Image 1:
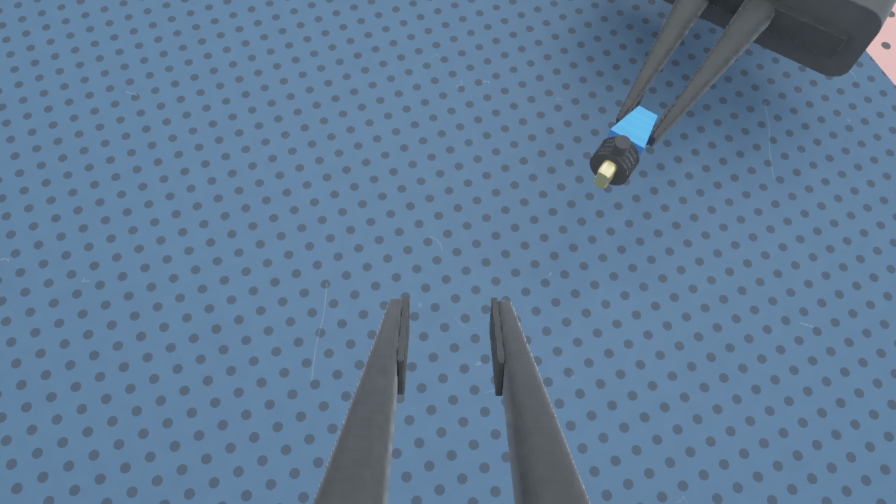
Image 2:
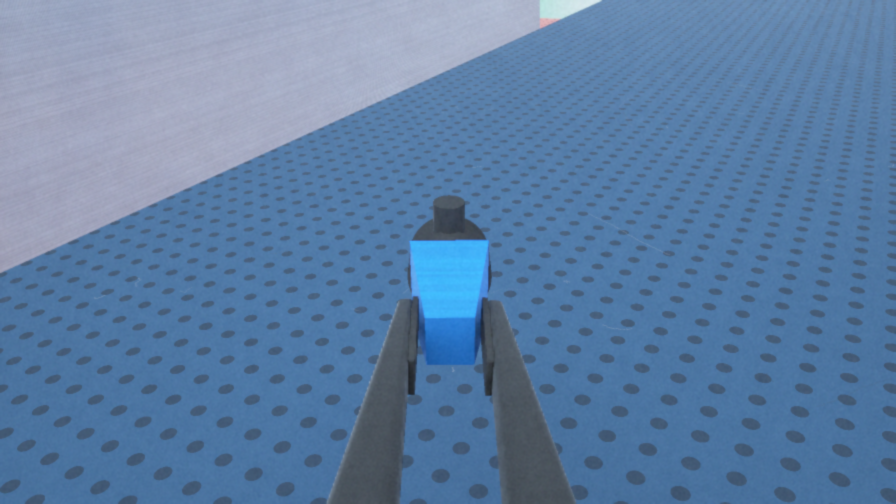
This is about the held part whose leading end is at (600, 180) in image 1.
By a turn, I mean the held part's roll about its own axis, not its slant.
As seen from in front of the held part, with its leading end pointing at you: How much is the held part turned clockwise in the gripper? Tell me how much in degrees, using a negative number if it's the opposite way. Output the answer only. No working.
1.8

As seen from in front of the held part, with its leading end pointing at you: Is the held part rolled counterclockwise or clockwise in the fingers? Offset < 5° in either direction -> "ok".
ok
